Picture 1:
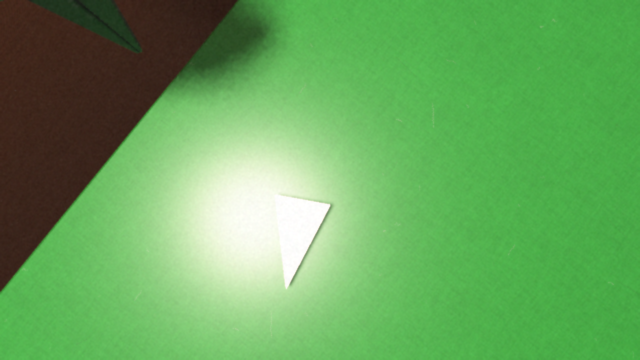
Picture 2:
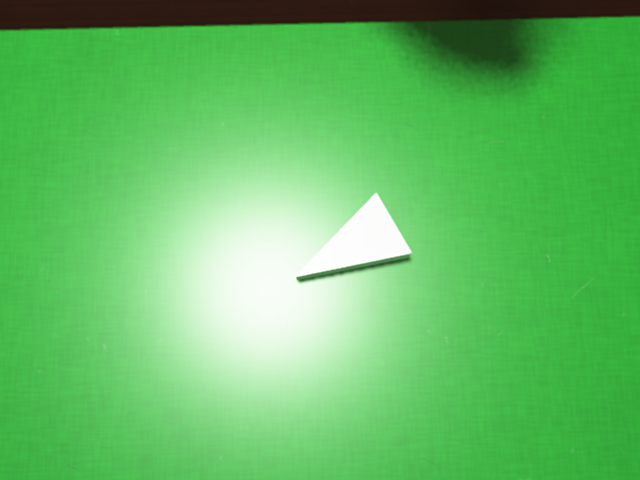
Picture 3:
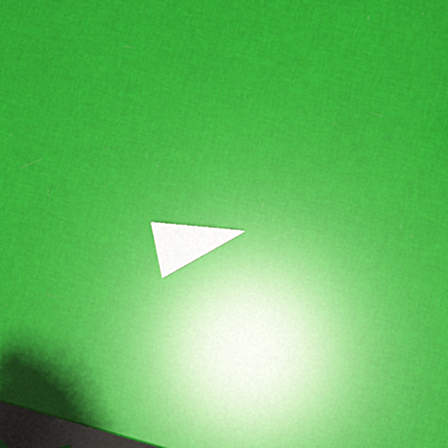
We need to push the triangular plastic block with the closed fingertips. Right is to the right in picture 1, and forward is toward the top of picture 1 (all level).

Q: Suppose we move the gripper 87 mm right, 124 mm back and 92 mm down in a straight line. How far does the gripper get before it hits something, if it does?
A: About 151 mm
